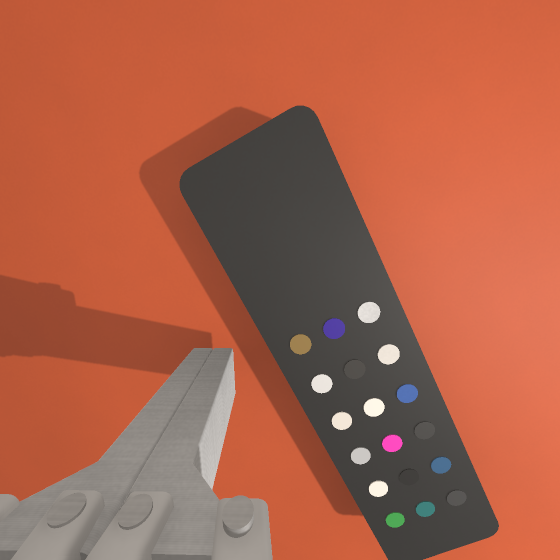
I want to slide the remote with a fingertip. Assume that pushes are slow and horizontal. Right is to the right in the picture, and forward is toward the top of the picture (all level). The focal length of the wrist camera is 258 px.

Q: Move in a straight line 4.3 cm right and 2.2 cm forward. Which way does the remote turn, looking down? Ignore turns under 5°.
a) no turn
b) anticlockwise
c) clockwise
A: c

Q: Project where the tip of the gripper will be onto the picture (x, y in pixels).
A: (332, 316)

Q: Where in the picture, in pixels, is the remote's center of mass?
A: (352, 364)

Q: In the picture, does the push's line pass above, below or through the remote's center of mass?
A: Above it

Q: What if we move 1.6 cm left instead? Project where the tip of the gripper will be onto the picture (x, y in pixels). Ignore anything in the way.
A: (173, 371)

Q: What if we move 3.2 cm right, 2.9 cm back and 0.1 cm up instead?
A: (300, 442)

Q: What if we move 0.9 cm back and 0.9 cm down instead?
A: (221, 378)

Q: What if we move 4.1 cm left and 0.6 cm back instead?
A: (110, 383)
